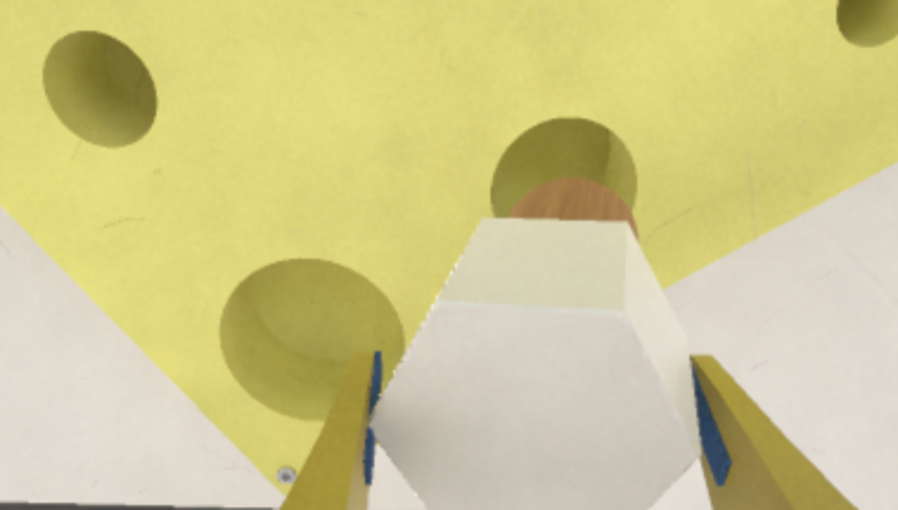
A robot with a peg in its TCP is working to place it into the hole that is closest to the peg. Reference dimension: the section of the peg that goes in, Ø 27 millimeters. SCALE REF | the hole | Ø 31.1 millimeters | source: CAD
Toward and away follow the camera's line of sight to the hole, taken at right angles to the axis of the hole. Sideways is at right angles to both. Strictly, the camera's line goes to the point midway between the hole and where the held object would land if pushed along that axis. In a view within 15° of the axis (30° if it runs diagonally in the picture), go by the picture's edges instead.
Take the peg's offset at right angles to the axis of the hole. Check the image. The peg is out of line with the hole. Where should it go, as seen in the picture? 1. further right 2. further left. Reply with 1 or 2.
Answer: 1
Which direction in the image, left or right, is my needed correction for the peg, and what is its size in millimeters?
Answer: Right, 3 mm
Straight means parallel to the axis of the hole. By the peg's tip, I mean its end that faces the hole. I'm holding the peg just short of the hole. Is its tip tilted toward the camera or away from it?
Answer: Away from the camera.
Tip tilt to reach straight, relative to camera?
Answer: 6° toward the camera.
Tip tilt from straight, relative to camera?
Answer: 6° away from the camera.
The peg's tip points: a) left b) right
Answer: b
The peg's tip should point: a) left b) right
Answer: a
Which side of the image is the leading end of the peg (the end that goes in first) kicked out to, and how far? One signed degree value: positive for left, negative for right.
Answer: -11°
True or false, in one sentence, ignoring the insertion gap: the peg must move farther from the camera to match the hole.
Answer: False, it must not move farther from the camera.
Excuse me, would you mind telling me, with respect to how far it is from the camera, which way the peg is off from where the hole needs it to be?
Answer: Too far from the camera
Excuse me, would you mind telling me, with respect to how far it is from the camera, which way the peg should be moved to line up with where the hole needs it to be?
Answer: Nearer the camera
